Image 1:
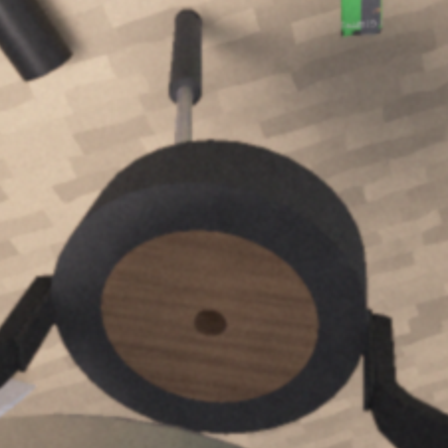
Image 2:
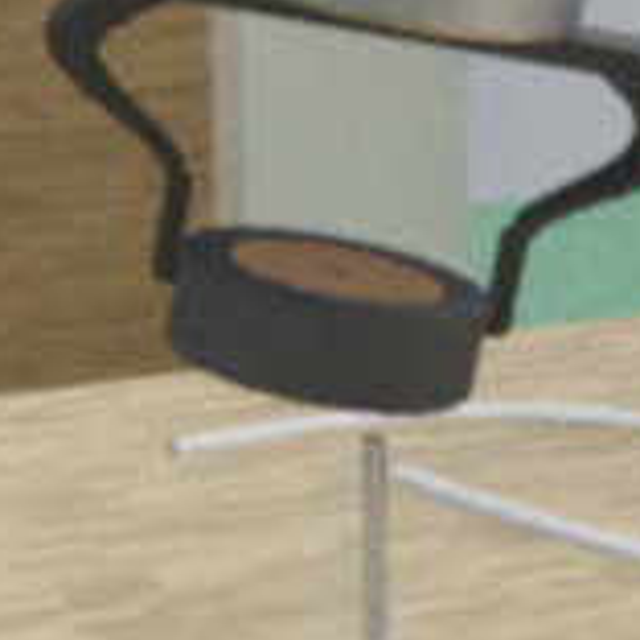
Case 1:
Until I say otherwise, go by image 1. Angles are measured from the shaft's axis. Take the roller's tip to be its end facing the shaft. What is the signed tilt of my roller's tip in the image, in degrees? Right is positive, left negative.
11°
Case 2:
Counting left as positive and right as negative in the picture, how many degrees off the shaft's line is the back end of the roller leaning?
11°
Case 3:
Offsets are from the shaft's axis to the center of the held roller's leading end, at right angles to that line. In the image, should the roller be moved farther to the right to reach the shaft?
No
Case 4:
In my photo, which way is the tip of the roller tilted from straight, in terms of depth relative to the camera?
Away from the camera
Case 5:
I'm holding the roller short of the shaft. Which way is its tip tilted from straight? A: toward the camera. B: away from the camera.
B
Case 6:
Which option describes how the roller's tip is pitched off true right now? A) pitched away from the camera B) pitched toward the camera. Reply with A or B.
A
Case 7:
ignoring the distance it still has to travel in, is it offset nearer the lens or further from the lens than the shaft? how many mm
further from the lens, 3.3 mm
